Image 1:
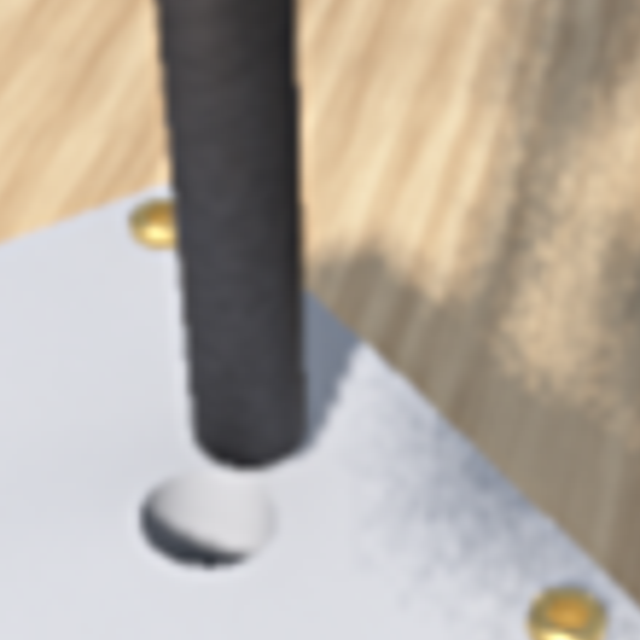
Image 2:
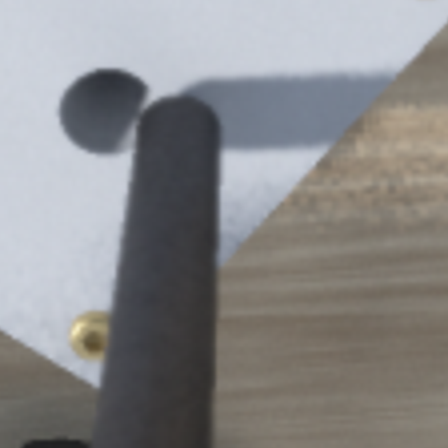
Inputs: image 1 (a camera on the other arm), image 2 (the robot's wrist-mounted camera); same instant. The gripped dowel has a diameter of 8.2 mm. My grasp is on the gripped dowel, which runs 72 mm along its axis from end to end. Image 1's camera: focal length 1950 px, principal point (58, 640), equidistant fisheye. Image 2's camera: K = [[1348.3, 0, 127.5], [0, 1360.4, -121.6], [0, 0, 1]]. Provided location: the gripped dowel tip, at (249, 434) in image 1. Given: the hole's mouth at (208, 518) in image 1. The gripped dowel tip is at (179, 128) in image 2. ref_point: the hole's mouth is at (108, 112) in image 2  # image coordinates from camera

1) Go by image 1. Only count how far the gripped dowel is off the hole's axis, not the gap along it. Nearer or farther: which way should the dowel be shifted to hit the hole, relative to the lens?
Nearer
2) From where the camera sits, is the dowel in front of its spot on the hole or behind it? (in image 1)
behind
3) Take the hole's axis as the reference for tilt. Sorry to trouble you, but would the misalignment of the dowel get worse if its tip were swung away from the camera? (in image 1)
Yes
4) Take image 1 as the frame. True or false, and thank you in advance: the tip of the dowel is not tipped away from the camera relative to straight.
False
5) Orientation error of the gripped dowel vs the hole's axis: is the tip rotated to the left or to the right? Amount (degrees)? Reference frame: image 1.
3 degrees right
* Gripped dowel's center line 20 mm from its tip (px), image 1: (238, 225)
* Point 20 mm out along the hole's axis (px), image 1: (208, 288)
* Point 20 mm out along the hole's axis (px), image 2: (115, 236)
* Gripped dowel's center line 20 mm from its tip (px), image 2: (168, 255)
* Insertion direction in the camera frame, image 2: [-0.04, -0.35, 0.94]
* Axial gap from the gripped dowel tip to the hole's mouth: 2 mm
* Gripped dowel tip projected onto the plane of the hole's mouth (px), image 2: (178, 116)
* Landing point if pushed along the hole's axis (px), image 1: (248, 456)
